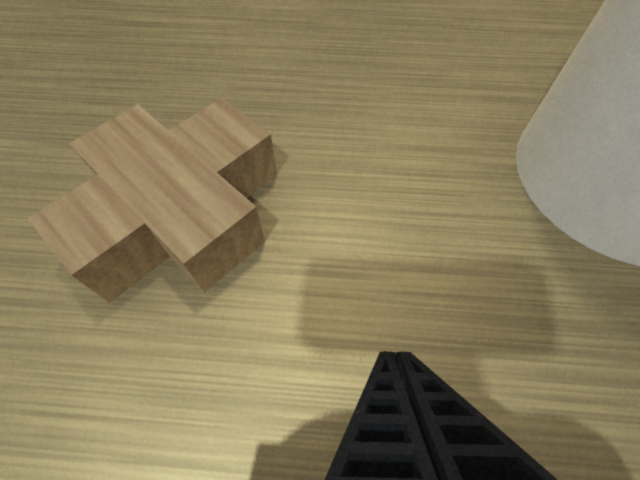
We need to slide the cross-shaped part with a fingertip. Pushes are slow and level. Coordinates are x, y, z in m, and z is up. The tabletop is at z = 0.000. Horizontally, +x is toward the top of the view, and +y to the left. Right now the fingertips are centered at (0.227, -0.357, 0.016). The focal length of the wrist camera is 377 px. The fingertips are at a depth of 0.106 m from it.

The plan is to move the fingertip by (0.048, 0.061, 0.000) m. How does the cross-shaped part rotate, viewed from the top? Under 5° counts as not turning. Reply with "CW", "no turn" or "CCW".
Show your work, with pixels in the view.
The push goes from (394, 361) to (203, 217).
In the view, it goes mostly left.
The center of mass is at (169, 193). Projected to the push's height, it's at (164, 186).
The push's line passes through the center of mass.
Pushing left, through the center of mass, slides it with almost no turn.
Answer: no turn
